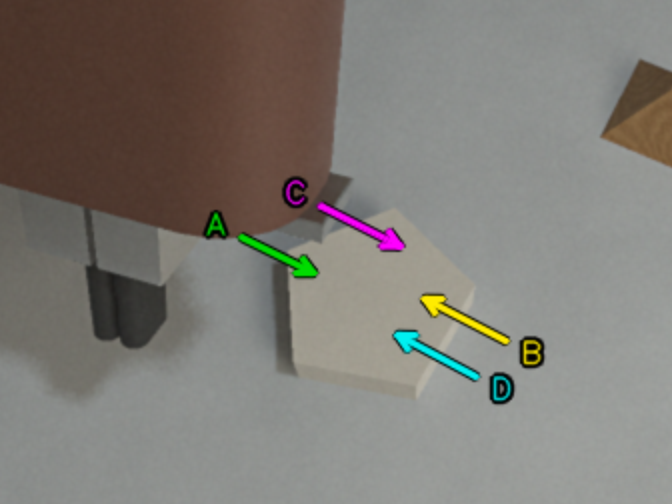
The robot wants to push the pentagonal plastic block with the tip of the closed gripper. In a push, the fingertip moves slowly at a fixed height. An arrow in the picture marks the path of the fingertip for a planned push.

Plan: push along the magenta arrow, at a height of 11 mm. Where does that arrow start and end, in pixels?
From [320, 206] to [399, 246]

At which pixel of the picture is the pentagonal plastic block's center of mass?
[374, 304]

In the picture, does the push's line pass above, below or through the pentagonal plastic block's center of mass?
Above it

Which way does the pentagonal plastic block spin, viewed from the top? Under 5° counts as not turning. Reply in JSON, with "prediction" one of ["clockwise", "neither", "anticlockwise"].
{"prediction": "clockwise"}
